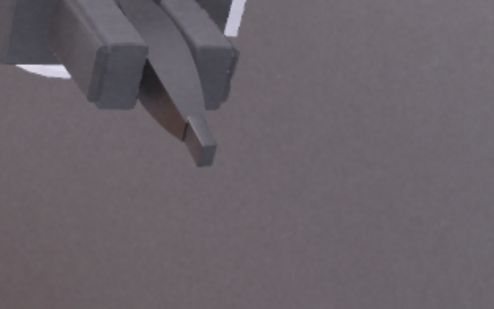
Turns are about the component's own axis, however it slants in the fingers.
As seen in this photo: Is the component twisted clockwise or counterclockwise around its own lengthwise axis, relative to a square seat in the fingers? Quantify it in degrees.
Counterclockwise, 7 deg
